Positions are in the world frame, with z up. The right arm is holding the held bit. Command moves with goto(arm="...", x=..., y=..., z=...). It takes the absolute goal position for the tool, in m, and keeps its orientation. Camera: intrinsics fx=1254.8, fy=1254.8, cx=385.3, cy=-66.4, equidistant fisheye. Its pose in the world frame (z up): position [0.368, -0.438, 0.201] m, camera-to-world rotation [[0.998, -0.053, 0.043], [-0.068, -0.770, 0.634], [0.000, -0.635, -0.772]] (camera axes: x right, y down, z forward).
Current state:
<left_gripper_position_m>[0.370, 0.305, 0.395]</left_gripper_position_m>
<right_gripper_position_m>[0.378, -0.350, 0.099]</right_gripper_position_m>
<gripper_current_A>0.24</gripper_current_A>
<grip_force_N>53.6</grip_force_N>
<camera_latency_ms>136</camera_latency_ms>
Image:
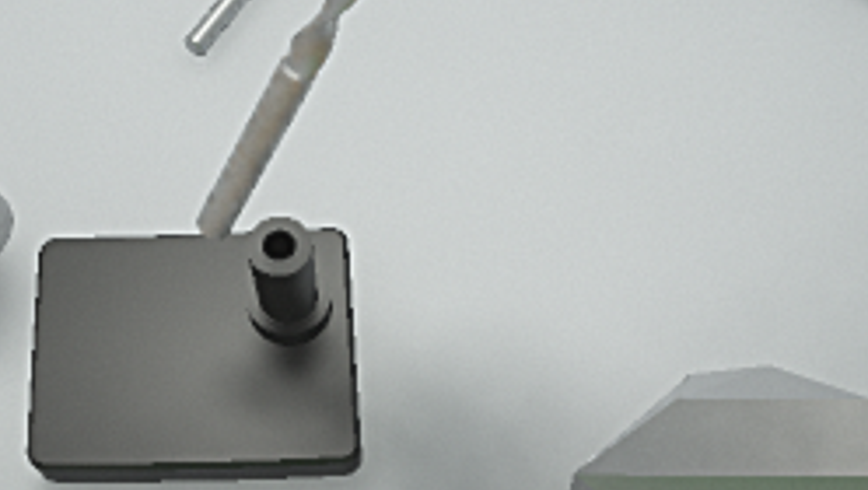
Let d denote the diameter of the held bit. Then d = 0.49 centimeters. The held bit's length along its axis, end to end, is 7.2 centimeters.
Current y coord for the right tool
-0.350

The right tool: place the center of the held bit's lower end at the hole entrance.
goto(arm="right", x=0.386, y=-0.347, z=0.086)
